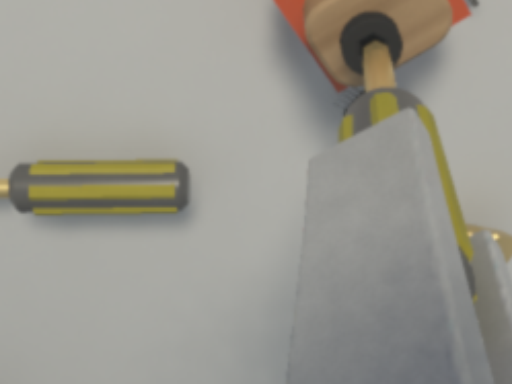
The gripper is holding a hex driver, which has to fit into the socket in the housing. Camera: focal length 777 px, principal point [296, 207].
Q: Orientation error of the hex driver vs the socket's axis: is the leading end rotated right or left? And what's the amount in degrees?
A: 2.5 deg right

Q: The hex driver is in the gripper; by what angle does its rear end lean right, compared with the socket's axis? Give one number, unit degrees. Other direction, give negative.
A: -2.5

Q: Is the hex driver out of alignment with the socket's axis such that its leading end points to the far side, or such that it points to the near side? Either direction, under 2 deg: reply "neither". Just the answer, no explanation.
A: far side

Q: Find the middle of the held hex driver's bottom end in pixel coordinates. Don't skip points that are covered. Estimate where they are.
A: [375, 53]

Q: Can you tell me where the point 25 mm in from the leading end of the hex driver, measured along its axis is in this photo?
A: [379, 78]

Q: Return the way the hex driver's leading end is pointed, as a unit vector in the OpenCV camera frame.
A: [0.05, -0.47, 0.88]

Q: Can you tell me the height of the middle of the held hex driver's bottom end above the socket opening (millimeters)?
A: 4

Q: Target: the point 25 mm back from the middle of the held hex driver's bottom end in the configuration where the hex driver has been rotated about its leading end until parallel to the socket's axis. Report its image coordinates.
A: [386, 88]

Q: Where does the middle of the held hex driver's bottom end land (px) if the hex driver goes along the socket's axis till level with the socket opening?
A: [374, 47]

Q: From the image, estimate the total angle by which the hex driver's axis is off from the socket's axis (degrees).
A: 9.1
